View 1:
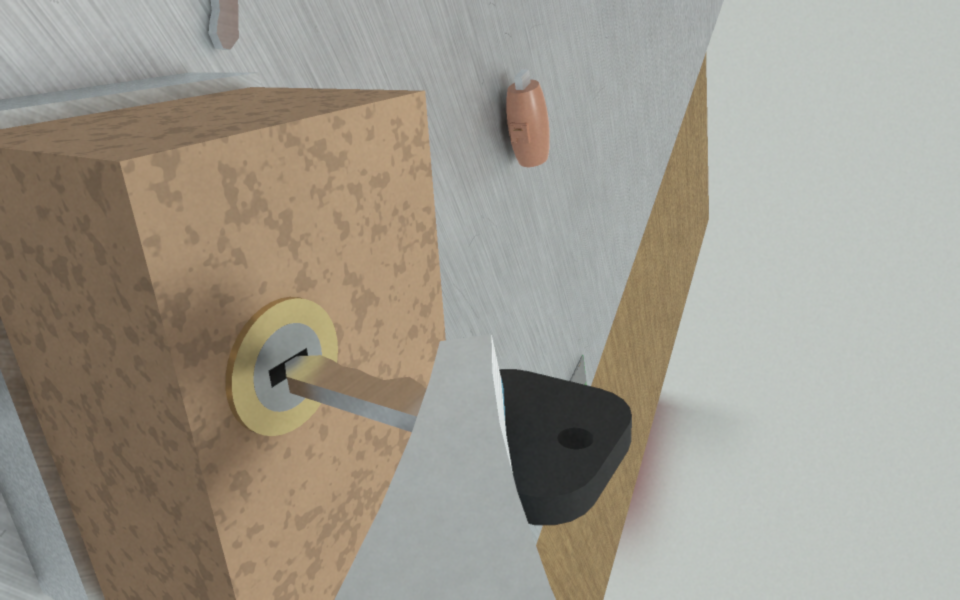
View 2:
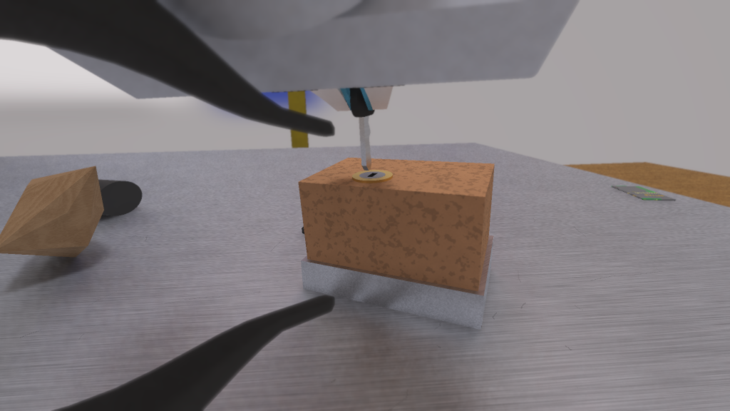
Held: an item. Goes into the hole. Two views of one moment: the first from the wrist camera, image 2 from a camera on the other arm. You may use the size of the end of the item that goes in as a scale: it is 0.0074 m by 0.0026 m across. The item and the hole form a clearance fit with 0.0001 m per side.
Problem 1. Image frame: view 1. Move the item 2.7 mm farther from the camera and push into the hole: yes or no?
Yes. It's already straight, so go ahead.

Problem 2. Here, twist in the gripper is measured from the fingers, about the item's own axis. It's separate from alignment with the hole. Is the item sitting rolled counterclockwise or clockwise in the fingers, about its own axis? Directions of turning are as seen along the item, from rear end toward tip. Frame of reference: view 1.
clockwise
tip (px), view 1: [292, 367]
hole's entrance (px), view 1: [289, 367]
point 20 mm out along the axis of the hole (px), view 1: [396, 400]
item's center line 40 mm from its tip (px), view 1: [545, 442]
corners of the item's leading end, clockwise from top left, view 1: [285, 363], [296, 356], [299, 372], [288, 379]
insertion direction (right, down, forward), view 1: [-0.85, -0.16, 0.49]
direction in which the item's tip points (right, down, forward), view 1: [-0.85, -0.16, 0.50]
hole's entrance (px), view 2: [372, 174]
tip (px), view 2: [367, 169]
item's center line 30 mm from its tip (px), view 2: [363, 108]
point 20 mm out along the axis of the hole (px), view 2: [370, 135]
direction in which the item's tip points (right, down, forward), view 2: [0.06, 0.94, 0.33]
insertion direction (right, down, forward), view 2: [0.05, 0.94, 0.33]
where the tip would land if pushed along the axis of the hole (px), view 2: [367, 175]
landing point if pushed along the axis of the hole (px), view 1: [276, 363]

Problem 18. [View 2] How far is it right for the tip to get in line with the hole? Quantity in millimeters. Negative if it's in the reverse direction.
2.4

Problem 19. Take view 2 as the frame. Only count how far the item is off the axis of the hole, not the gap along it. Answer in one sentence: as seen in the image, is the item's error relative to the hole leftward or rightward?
Its error is leftward.
